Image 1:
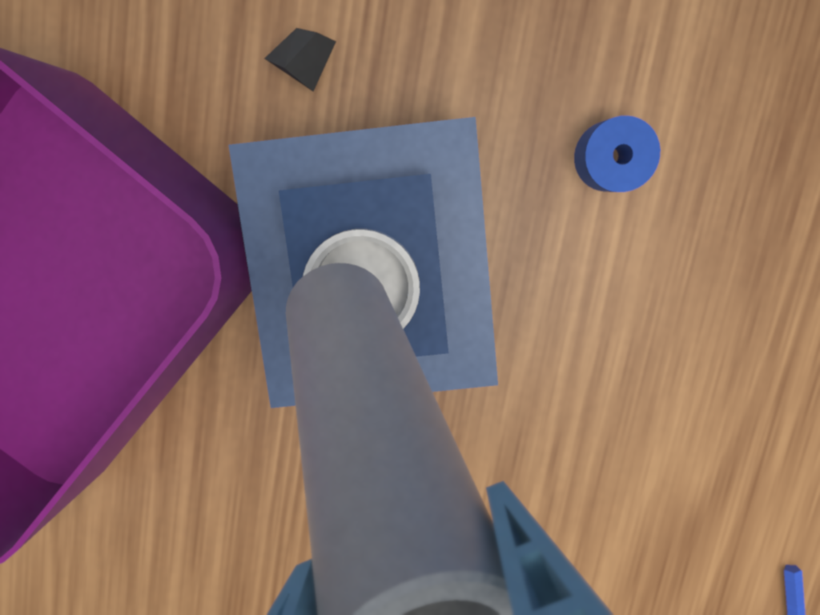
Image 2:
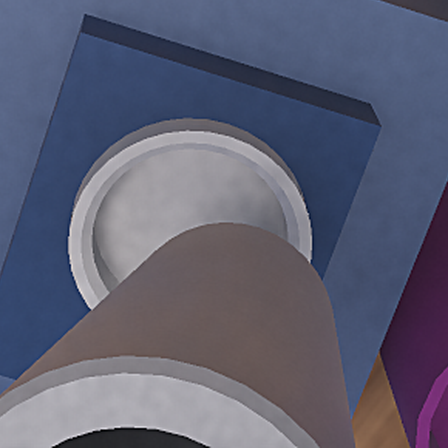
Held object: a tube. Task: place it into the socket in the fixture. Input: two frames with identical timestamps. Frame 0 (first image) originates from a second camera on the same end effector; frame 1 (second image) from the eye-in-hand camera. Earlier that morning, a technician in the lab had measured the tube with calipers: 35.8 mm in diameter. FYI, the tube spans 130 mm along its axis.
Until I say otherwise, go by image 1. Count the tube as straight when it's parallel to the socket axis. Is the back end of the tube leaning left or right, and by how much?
Right, 13°

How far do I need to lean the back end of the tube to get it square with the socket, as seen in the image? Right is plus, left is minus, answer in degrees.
-13°

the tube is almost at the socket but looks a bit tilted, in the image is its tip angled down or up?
its tip is angled up.

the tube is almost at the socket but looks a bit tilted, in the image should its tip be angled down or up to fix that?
its tip should be angled down.

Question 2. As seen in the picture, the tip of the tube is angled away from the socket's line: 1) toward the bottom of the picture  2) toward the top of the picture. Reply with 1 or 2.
2

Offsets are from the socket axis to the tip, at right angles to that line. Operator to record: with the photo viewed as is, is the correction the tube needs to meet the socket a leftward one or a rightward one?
Rightward

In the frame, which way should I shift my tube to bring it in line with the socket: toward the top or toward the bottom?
top

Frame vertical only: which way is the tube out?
Toward the bottom
